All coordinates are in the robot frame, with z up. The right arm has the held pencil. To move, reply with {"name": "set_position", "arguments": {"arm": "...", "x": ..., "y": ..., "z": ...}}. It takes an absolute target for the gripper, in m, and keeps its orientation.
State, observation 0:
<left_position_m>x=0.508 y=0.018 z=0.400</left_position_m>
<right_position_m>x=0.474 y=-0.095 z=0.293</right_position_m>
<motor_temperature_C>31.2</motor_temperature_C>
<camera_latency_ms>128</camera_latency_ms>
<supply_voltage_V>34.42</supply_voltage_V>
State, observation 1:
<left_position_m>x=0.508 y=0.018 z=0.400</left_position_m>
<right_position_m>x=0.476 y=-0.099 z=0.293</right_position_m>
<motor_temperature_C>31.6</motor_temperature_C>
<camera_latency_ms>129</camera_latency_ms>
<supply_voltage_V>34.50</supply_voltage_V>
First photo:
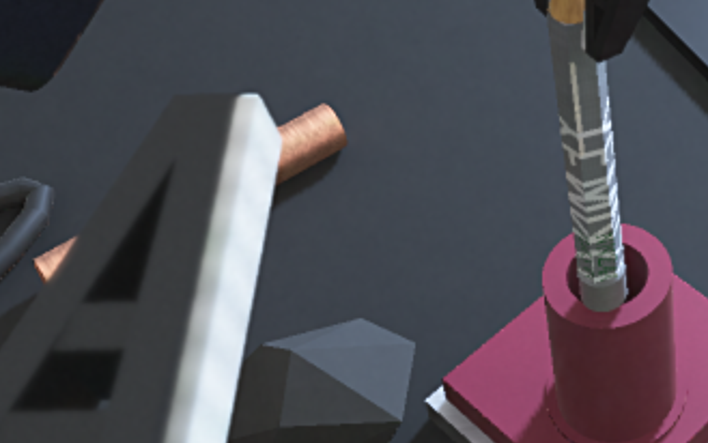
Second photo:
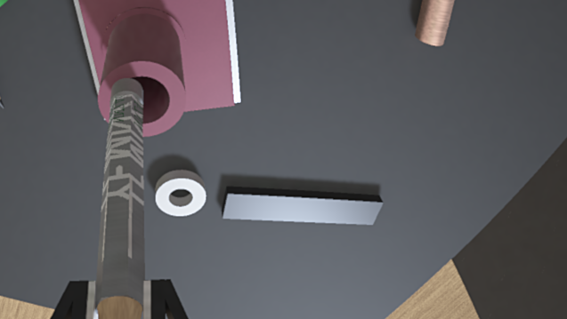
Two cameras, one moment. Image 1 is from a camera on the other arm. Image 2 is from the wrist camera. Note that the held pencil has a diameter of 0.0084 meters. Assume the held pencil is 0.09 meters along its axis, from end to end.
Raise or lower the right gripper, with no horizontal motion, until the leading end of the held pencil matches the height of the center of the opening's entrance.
{"name": "set_position", "arguments": {"arm": "right", "x": 0.476, "y": -0.099, "z": 0.293}}
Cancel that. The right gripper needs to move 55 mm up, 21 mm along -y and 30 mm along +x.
{"name": "set_position", "arguments": {"arm": "right", "x": 0.506, "y": -0.120, "z": 0.348}}
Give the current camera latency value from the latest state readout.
129 ms
